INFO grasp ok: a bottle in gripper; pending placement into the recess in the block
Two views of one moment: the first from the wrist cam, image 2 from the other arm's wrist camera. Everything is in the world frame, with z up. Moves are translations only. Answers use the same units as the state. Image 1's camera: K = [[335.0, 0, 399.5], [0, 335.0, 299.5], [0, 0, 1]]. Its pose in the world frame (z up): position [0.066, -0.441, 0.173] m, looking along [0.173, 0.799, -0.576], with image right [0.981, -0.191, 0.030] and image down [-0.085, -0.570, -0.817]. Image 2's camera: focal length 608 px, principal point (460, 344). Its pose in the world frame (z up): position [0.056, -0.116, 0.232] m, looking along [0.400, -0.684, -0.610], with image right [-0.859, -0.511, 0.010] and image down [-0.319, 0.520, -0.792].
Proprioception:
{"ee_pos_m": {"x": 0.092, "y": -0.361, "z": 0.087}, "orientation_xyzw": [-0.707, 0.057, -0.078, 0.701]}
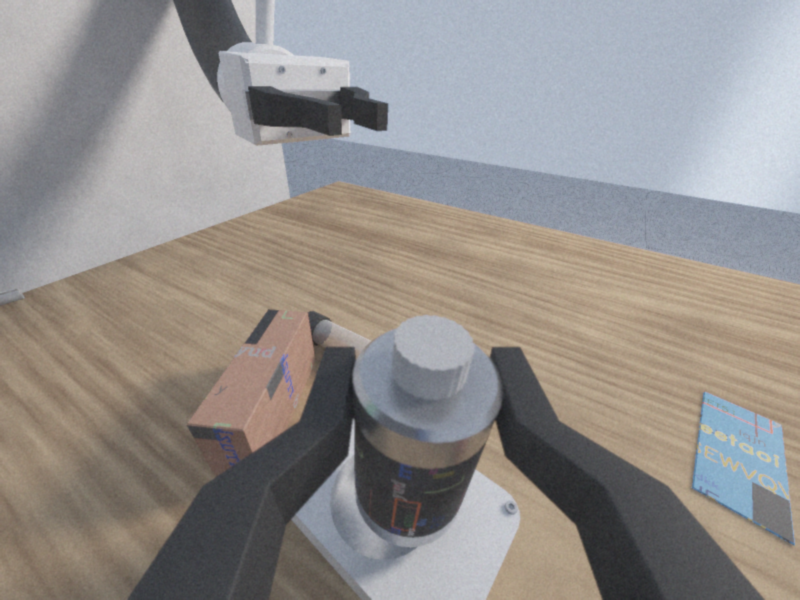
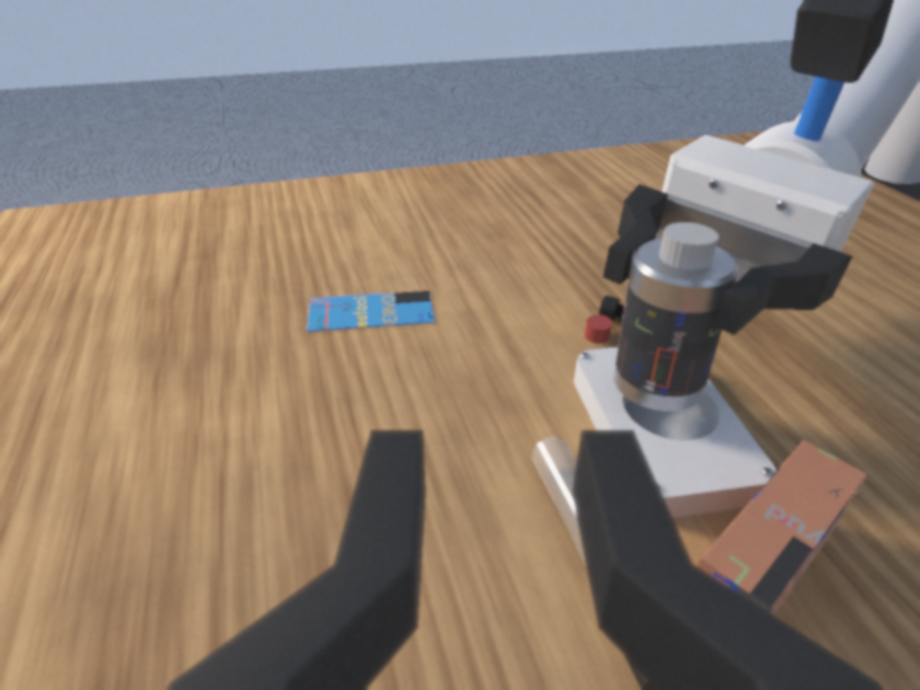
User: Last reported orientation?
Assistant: [-0.707, 0.057, -0.078, 0.701]
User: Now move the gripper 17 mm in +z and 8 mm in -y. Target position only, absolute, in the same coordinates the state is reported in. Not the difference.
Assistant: {"x": 0.092, "y": -0.369, "z": 0.104}
